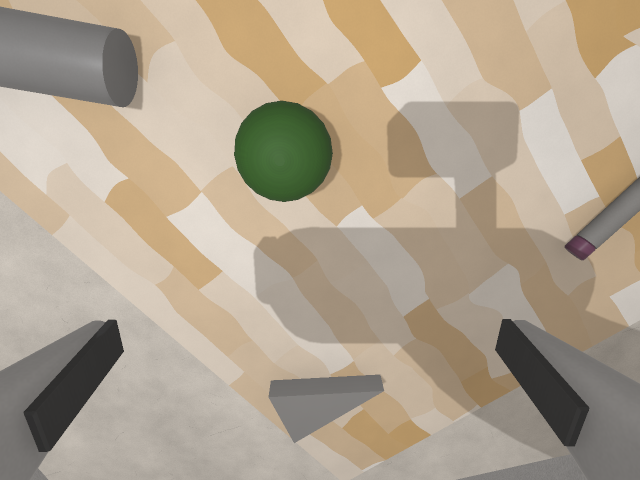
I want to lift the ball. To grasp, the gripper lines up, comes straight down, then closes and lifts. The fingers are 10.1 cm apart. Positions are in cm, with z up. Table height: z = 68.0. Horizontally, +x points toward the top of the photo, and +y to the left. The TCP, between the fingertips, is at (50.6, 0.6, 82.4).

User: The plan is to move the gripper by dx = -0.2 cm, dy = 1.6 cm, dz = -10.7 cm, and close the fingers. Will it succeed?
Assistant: No

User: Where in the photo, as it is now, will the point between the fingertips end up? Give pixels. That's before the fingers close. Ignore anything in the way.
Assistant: (282, 217)

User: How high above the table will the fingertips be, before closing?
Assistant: 3.7 cm
